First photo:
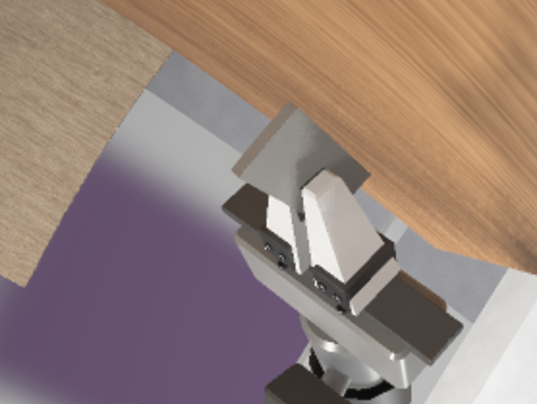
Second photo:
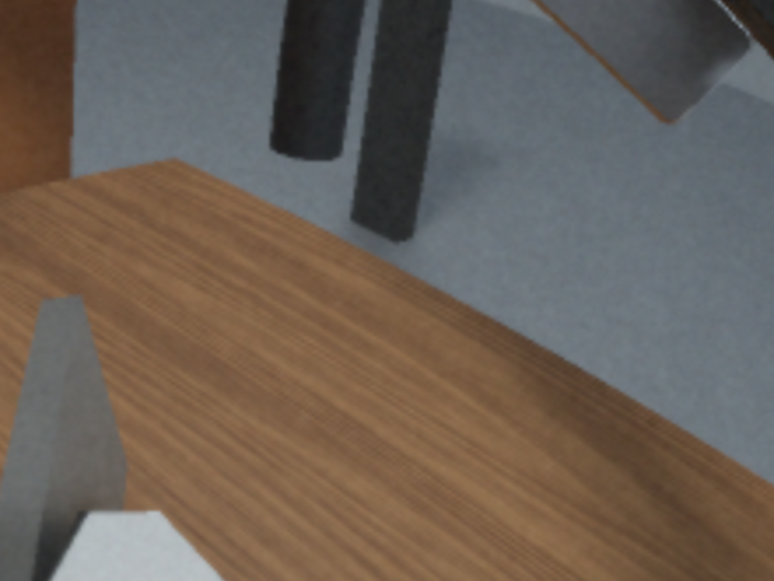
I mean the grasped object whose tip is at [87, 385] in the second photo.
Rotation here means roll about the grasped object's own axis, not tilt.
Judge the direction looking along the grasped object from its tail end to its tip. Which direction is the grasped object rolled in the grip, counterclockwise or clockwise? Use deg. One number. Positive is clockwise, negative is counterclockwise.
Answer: -7

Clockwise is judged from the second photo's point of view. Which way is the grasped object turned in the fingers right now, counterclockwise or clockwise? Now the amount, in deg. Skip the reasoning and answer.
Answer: Counterclockwise, 7°
